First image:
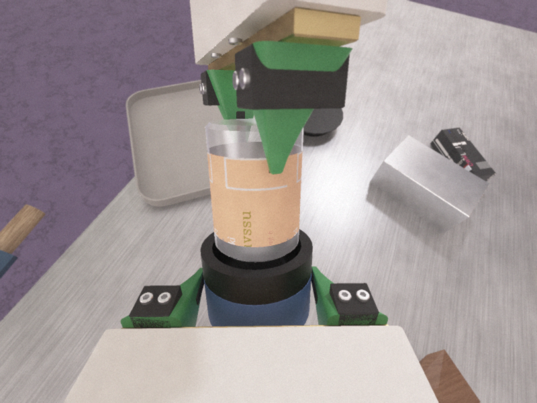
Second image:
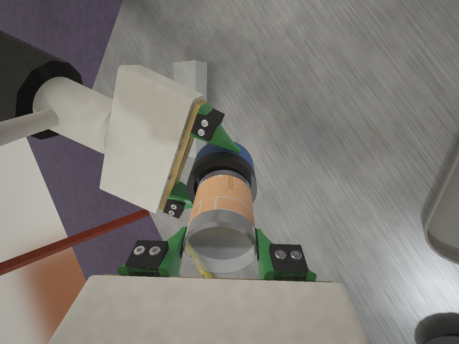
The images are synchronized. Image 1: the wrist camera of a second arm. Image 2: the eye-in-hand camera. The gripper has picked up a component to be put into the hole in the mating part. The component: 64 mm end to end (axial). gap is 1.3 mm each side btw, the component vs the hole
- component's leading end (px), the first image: x=257, y=240

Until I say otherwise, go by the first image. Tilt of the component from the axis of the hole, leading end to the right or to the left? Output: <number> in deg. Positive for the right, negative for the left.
-0.7
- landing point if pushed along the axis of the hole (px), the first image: x=257, y=241

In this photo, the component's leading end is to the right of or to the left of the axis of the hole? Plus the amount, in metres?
right, 0.0002 m

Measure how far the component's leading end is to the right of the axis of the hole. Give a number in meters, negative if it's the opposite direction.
+0.0002
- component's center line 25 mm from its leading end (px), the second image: x=222, y=210

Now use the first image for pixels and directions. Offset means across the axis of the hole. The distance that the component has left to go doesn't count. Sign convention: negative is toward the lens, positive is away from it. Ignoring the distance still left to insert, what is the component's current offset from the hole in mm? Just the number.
2.5

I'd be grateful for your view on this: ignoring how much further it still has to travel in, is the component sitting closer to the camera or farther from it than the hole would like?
farther
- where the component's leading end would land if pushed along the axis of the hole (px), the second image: x=224, y=191
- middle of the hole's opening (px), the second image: x=221, y=190
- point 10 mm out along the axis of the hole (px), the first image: x=256, y=227
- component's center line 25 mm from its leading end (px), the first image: x=256, y=198
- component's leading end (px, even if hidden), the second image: x=224, y=192
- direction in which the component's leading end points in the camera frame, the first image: [0.00, 0.93, 0.36]
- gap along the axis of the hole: 0.0004 m
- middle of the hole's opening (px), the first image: x=256, y=243
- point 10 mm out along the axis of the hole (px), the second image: x=221, y=197

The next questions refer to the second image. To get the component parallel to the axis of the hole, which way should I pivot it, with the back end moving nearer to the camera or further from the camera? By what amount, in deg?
nearer, 0.6°
